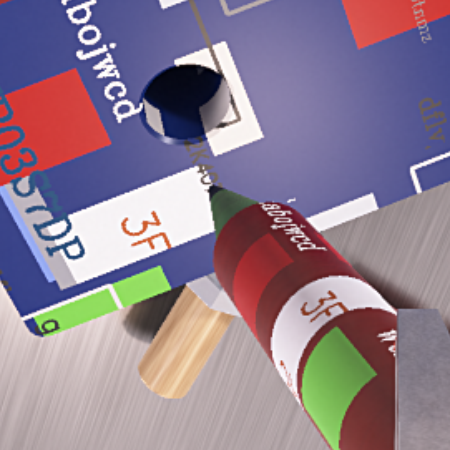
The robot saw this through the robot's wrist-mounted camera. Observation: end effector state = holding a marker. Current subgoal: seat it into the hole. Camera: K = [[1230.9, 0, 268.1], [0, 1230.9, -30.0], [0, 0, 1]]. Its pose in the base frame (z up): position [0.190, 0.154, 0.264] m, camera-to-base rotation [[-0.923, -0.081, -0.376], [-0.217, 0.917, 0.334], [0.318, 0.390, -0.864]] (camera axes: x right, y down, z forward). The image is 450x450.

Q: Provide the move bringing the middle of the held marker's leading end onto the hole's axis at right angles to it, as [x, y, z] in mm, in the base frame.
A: [-1.1, 4.1, -0.2]
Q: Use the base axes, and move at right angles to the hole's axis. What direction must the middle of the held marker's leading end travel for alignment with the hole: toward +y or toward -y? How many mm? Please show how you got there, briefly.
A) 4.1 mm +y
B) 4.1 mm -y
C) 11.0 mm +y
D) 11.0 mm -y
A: Move to the right ≈ -0.7 mm, along [-0.90, -0.41, 0.13]
Move away from the viewer ≈ 4.2 mm, along [-0.41, 0.91, -0.02]
y: -0.7 × -0.41 + 4.2 × 0.91 = 4.1 mm
=> A
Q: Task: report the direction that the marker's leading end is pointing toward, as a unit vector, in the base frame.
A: [-0.08, 0.26, -0.96]
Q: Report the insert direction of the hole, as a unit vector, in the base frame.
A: [-0.12, -0.07, -0.99]
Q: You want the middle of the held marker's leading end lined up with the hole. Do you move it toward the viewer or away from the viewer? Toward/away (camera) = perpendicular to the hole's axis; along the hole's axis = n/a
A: away
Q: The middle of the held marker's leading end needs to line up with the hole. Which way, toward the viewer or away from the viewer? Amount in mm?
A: away, 4.2 mm
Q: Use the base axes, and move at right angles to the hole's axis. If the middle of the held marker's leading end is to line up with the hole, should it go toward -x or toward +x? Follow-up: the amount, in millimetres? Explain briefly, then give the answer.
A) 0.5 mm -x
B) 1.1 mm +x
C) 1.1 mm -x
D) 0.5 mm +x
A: Move to the right ≈ -0.7 mm, along [-0.90, -0.41, 0.13]
Move away from the viewer ≈ 4.2 mm, along [-0.41, 0.91, -0.02]
x: -0.7 × -0.9 + 4.2 × -0.41 = -1.1 mm
=> C
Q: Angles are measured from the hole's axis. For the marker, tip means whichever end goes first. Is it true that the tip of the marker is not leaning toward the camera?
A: Yes
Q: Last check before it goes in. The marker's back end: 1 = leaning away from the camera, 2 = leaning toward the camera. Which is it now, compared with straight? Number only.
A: 2
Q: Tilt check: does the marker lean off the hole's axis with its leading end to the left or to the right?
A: left
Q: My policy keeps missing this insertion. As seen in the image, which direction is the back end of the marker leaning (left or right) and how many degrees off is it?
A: Right, 9 degrees
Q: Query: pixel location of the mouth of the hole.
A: (187, 104)
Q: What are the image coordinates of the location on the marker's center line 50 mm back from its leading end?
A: (298, 295)
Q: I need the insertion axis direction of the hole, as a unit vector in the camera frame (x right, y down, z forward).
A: [-0.19, -0.44, 0.88]
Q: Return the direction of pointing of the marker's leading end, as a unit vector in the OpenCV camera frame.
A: [-0.29, -0.13, 0.95]
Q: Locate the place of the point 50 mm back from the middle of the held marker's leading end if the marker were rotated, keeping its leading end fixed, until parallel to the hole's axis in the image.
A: (265, 395)
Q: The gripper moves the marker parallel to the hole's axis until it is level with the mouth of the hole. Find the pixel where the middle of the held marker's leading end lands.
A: (186, 87)
